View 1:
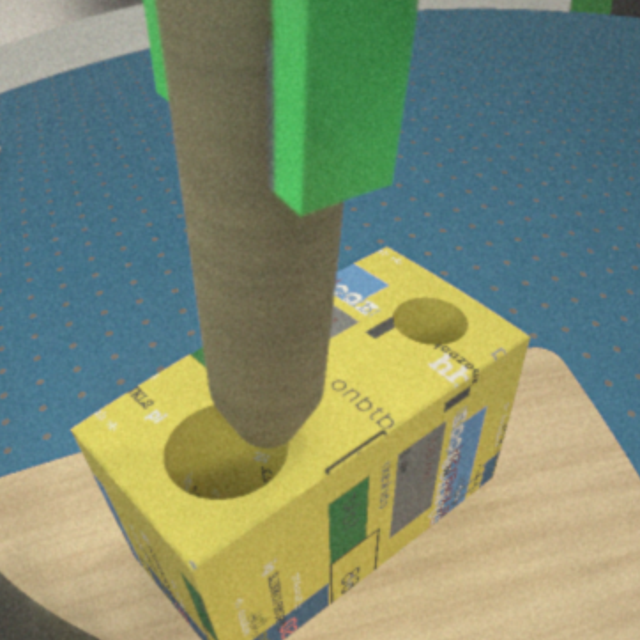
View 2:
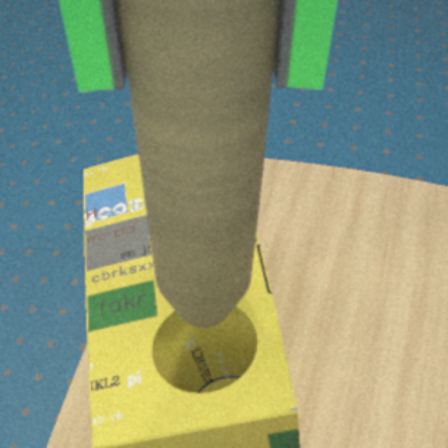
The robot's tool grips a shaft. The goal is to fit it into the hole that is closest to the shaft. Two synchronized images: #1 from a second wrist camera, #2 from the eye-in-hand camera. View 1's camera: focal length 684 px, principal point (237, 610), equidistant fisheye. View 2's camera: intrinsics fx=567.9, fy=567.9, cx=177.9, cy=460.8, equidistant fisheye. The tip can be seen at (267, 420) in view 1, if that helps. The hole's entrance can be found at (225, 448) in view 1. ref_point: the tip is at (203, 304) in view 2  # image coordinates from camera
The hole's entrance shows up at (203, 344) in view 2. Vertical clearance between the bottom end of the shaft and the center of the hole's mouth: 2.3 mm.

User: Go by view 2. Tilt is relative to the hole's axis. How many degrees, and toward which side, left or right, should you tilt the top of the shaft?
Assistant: 10 degrees, left
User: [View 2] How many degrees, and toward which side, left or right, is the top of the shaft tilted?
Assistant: 10 degrees, right
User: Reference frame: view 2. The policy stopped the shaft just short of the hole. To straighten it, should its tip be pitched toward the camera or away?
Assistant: Its tip should be pitched toward the camera.
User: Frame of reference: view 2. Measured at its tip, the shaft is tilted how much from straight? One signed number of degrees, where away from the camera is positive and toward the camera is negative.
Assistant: +3°
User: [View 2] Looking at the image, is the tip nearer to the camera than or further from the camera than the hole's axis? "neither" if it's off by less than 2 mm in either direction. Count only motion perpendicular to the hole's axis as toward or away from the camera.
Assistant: Further
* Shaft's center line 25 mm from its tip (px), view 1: (266, 344)
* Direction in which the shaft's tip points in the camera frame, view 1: [0.04, 0.30, 0.95]
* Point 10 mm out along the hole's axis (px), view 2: (195, 323)
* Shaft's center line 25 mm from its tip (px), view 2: (203, 241)
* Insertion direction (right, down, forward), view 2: [0.22, 0.30, 0.93]
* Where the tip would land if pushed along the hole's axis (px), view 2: (205, 309)
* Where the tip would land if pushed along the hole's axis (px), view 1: (268, 428)
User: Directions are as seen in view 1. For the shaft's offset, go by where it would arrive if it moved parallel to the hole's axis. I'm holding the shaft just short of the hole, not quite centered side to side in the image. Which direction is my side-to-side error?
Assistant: Rightward.
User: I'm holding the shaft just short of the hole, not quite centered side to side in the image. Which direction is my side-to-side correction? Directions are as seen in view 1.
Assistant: Leftward.
